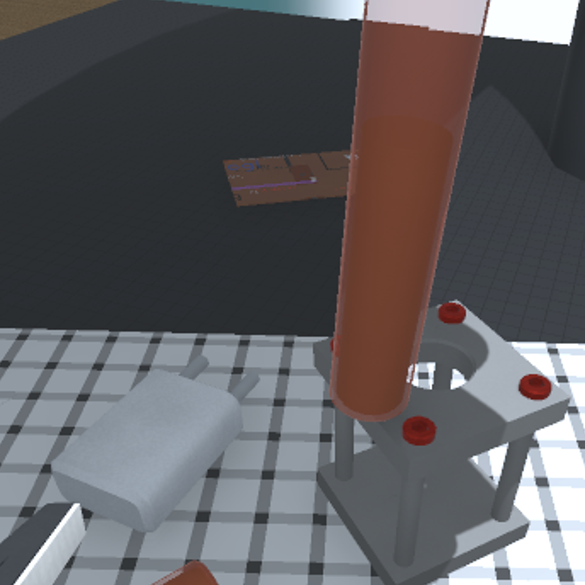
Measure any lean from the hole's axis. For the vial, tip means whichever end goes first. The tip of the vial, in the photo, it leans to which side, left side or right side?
left
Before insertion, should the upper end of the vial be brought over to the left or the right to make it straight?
left
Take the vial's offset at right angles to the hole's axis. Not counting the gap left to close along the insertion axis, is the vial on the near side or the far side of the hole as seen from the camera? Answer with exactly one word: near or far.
near
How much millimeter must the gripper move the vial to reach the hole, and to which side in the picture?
13 mm to the right
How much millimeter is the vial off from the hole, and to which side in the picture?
13 mm to the left
